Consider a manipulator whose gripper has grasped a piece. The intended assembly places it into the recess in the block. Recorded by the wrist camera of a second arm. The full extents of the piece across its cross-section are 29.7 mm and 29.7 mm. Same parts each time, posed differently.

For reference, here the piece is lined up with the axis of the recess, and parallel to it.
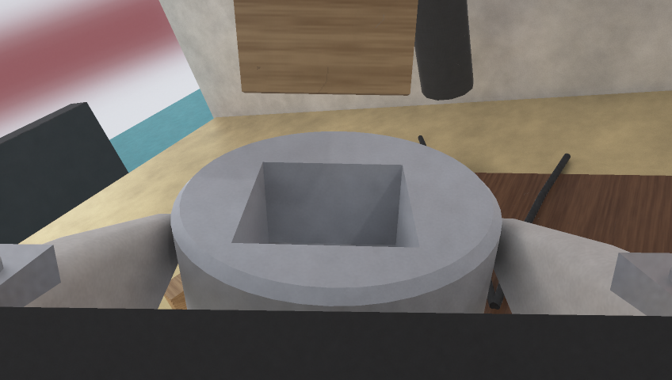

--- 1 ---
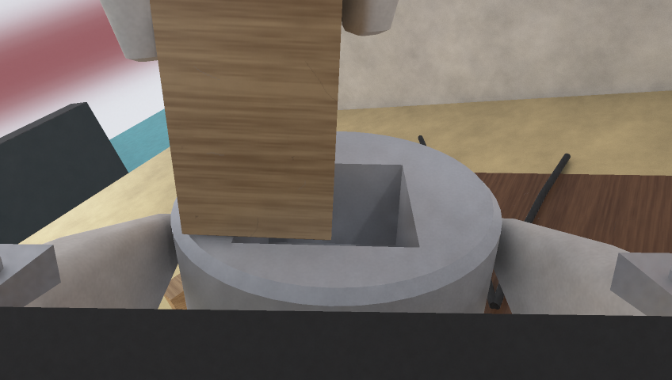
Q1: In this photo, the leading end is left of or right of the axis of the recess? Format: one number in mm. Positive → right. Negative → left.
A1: -14
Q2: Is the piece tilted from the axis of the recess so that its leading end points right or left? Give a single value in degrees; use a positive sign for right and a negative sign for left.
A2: -2
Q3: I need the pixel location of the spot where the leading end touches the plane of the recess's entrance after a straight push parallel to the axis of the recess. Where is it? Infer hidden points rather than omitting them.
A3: (267, 204)

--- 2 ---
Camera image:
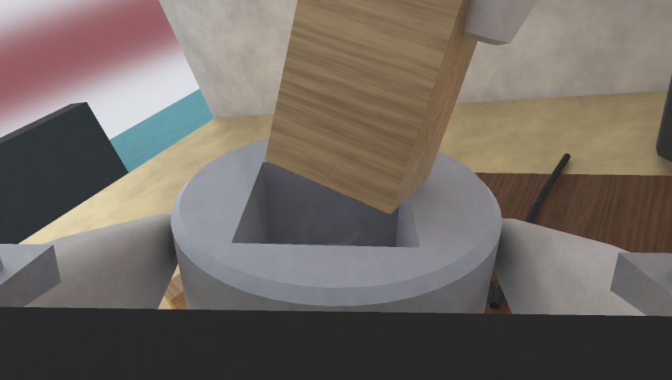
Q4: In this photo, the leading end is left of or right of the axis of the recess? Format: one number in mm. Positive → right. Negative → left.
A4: 5
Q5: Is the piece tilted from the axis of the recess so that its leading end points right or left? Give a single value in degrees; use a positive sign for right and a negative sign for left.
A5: -14
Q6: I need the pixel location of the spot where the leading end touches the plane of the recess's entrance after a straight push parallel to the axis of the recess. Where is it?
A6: (351, 193)

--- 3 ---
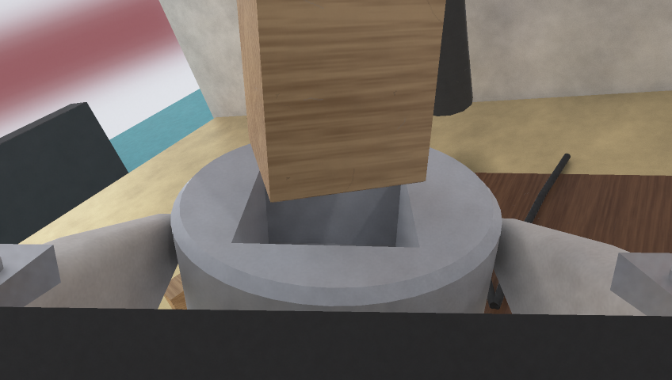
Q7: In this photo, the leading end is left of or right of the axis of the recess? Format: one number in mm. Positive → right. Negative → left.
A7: 0
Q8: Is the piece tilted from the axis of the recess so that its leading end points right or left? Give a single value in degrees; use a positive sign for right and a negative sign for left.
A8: 0
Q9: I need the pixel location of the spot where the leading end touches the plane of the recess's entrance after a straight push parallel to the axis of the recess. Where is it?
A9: (329, 212)

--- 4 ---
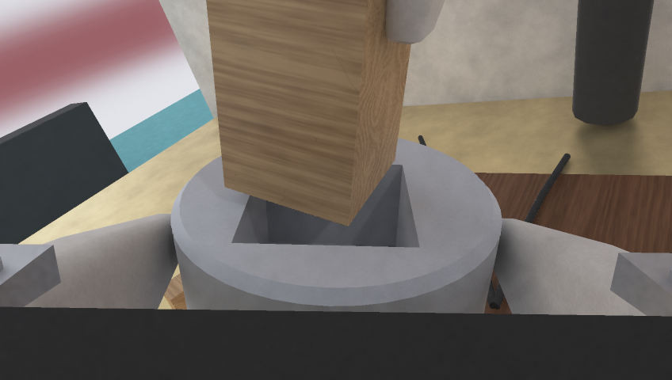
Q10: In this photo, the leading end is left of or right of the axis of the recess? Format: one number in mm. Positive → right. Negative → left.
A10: -3
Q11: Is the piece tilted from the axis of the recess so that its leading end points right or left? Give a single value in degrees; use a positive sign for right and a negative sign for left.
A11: -2
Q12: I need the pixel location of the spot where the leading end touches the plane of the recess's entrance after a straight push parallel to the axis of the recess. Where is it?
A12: (315, 191)

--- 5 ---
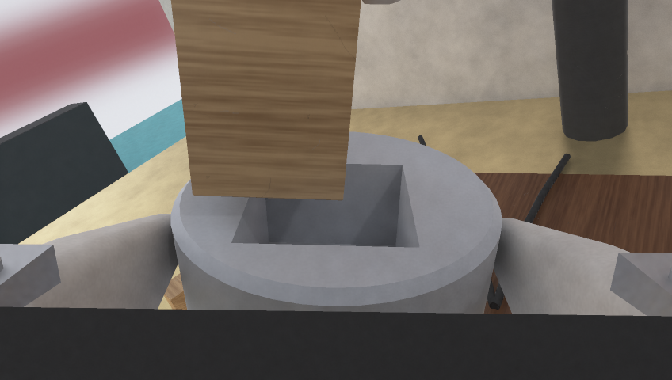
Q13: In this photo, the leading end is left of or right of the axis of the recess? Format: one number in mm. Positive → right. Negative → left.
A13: -12
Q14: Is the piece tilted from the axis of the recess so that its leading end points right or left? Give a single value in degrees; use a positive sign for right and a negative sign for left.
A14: -3
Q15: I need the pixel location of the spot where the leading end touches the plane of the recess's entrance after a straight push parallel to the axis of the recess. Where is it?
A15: (276, 197)
